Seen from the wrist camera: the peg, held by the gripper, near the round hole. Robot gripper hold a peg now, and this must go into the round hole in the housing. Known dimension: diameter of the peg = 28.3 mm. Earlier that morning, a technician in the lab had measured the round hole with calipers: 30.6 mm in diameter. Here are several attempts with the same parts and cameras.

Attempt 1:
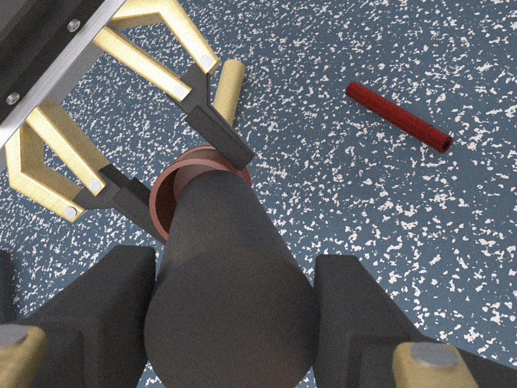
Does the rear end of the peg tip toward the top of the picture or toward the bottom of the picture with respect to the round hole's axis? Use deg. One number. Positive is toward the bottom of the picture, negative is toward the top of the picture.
0
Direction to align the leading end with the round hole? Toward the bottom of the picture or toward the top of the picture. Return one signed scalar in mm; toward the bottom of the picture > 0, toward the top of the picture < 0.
0
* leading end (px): x=217, y=209
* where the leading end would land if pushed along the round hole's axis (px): x=219, y=206

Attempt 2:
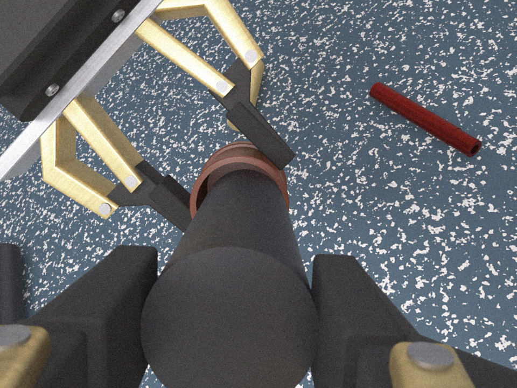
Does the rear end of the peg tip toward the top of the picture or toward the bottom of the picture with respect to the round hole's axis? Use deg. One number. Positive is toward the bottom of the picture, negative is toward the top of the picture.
0
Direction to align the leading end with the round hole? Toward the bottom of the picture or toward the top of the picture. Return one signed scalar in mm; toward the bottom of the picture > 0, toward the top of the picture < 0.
-1
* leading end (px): x=245, y=209
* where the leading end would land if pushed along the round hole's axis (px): x=245, y=208

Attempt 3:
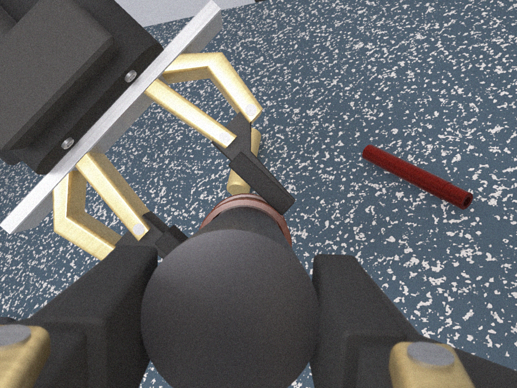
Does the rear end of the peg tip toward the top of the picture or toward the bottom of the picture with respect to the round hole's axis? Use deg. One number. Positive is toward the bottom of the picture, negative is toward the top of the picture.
0
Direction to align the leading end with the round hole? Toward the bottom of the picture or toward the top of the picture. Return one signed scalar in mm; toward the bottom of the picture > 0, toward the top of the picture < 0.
1
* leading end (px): x=243, y=246
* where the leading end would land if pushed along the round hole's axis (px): x=244, y=244

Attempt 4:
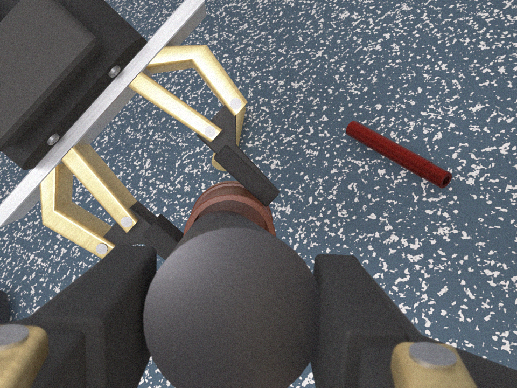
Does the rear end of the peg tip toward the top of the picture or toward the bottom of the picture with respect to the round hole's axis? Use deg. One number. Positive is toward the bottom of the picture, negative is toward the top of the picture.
-6
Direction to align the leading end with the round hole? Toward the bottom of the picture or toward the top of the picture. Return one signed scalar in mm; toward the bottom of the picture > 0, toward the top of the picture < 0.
-1
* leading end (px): x=223, y=250
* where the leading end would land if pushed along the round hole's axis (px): x=224, y=243

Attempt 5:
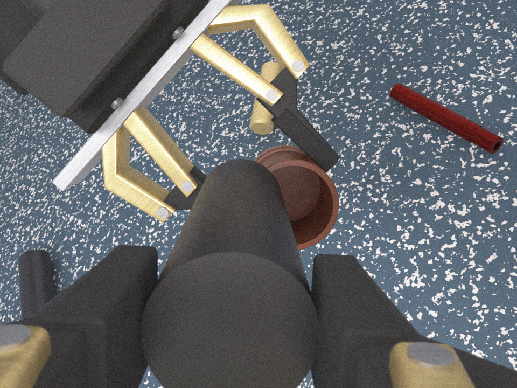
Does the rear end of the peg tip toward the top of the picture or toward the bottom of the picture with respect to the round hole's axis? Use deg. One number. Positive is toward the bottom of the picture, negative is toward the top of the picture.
3
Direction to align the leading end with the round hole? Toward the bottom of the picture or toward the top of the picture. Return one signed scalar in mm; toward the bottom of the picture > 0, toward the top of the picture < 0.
5
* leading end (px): x=241, y=199
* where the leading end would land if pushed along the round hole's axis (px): x=242, y=192

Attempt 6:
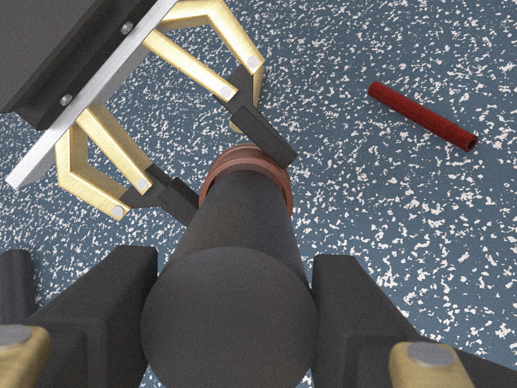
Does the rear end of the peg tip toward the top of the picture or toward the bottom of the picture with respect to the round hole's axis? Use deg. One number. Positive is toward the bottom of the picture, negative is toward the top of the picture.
0
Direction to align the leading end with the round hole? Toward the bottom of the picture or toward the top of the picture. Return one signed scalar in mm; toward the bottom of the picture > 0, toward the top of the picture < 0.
0
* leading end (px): x=245, y=209
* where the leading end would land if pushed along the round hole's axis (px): x=246, y=204
